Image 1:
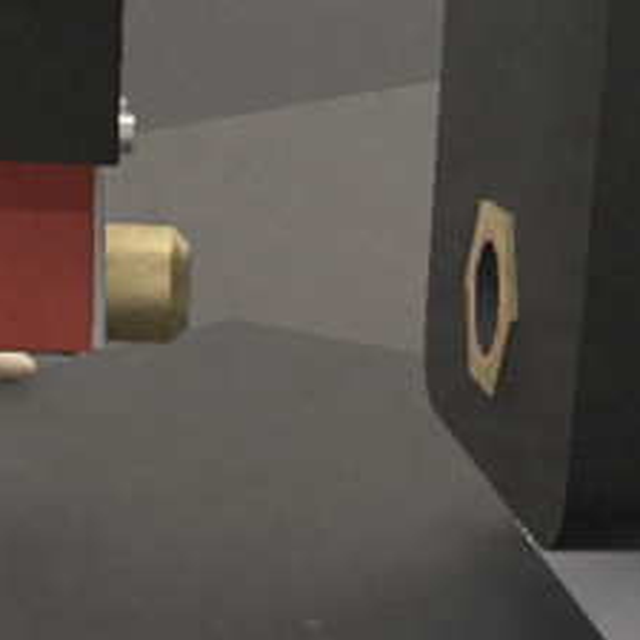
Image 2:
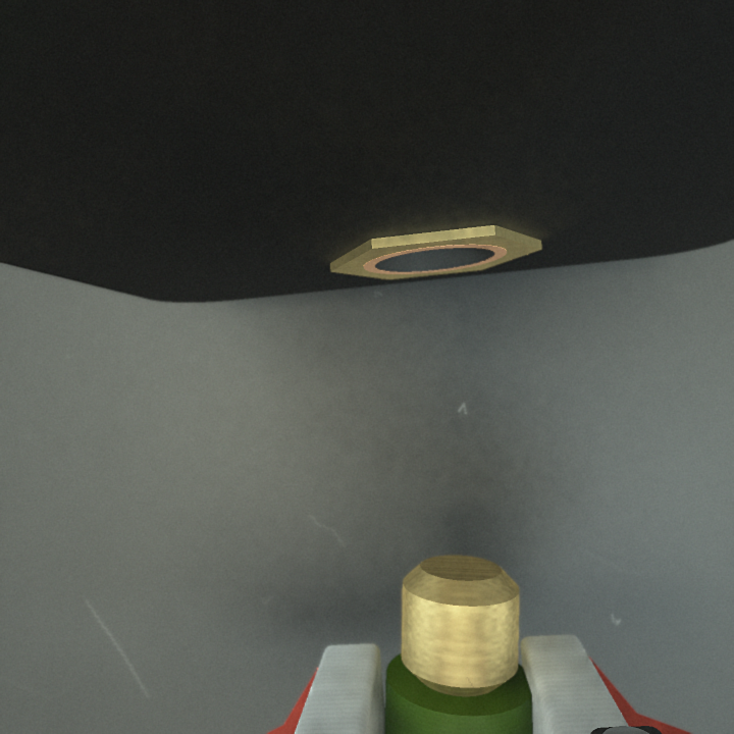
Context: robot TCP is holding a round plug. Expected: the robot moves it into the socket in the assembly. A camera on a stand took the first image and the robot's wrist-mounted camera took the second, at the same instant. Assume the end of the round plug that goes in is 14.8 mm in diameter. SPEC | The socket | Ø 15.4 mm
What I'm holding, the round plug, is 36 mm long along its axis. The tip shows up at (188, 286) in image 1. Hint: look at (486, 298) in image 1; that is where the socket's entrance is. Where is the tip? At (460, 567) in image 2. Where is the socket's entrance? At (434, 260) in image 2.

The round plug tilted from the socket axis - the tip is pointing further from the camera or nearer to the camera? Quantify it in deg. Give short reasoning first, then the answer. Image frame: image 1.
If it were straight, the round plug would be seen about 85° from end-on
It's seen about 91° from end-on
Its back end leans 91 - 85 = 6° further from the camera, so its tip points nearer to the camera
Answer: Nearer, 6 degrees
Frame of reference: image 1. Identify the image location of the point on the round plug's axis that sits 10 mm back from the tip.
(110, 283)
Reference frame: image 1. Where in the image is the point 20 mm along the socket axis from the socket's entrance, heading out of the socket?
(338, 293)
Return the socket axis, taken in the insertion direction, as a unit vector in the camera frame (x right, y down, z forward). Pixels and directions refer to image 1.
[0.97, -0.01, 0.24]
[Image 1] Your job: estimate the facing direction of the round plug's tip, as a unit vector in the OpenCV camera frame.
[0.99, 0.02, 0.14]
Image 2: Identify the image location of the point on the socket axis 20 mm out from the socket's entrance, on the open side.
(447, 415)
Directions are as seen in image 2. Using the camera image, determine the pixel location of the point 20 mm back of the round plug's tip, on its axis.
(457, 721)
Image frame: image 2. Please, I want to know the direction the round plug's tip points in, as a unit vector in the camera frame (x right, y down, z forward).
[0.02, -1.00, -0.02]
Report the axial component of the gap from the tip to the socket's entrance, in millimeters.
39.5 mm
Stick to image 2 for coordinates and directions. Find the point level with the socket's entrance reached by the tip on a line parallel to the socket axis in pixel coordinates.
(434, 260)
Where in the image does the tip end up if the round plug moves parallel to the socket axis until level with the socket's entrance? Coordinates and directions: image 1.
(486, 296)
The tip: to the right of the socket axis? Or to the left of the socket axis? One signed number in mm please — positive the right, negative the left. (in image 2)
0.0
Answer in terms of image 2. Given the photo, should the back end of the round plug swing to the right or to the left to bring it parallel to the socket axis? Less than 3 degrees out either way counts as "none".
Right
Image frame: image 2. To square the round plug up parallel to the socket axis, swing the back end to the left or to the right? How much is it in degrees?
Right, 6 degrees
